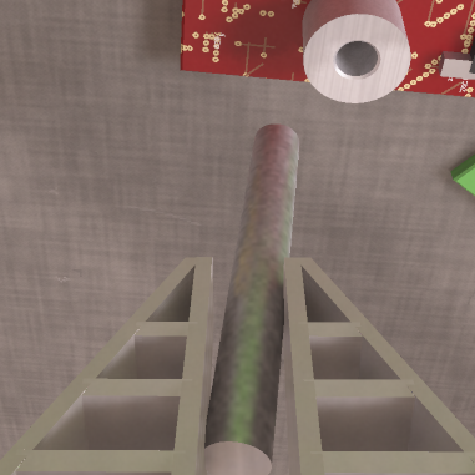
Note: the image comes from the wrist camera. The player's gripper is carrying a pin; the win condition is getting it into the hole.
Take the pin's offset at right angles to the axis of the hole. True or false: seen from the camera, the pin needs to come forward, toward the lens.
True

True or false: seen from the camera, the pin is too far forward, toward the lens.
False

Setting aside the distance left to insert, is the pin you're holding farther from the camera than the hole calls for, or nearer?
Farther

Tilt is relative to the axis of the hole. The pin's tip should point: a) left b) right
a

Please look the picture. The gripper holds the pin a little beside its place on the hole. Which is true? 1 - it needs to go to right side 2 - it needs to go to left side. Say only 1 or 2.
1

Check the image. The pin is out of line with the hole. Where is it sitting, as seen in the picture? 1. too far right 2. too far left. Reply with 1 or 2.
2
